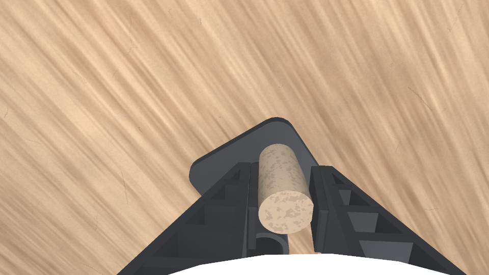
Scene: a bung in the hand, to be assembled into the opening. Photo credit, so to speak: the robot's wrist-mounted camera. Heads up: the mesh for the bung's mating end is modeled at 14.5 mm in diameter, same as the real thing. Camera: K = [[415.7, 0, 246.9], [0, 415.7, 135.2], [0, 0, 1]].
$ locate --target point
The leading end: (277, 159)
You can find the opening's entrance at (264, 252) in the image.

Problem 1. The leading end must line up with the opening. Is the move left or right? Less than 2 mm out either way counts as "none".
Left

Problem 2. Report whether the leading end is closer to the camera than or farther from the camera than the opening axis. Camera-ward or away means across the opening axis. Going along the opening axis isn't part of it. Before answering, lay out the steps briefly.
Leading end at (277, 159), opening at (264, 252)
Gap along the axis ≈ 3.8 mm
Pushed straight in, it lands at (276, 153)
Its miss has a component of 97.4 px closer to the camera
Scale that way ≈ 2.22 px/mm
Offset = 97.4 / 2.22 = 43.9 mm
Final answer: Closer

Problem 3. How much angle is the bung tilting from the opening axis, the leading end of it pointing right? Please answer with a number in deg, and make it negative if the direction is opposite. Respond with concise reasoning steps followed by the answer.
Leading end at (277, 159)
20 mm back along its center line: (283, 197)
If it were straight, that would be at (281, 196)
The difference has a component of 2.7 px right
At about 3.51 px/mm, that's 2.7 / 3.51 = 0.8 mm
Its tail end leans asin(0.8 / 20) = 2° that way, so its leading end points left
Final answer: -2
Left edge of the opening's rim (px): (244, 253)
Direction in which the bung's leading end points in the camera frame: [-0.03, -0.50, 0.87]
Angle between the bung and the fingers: 6°
